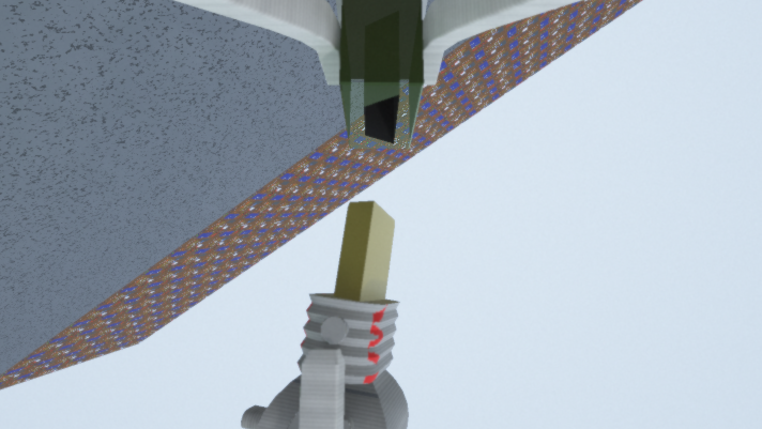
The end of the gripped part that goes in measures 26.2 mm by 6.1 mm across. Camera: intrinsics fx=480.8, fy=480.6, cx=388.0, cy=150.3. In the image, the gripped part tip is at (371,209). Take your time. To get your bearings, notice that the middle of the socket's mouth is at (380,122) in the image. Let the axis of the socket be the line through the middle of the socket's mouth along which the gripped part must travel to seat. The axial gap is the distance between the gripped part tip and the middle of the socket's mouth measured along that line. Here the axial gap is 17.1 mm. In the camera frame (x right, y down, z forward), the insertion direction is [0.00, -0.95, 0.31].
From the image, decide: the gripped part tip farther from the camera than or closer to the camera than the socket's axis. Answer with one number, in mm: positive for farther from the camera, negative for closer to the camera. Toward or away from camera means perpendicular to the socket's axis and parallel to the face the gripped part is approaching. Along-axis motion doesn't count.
+5.4
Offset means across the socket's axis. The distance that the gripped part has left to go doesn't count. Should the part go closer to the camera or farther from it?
Closer
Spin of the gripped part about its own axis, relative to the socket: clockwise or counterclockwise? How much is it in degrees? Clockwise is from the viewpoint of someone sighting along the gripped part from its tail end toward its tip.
counterclockwise, 11°
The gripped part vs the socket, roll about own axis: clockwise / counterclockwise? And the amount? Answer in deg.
counterclockwise, 11°
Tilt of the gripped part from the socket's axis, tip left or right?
right
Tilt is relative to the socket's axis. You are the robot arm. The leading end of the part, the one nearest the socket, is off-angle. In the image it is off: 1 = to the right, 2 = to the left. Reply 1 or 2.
1
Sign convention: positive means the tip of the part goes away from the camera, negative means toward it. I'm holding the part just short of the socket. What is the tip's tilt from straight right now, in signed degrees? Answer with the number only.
-3
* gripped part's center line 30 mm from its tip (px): (349,366)
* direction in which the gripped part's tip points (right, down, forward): [0.13, -0.96, 0.26]
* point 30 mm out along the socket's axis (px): (379,272)
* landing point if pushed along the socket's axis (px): (372,131)
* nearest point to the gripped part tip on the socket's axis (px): (380,204)
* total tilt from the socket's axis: 8°
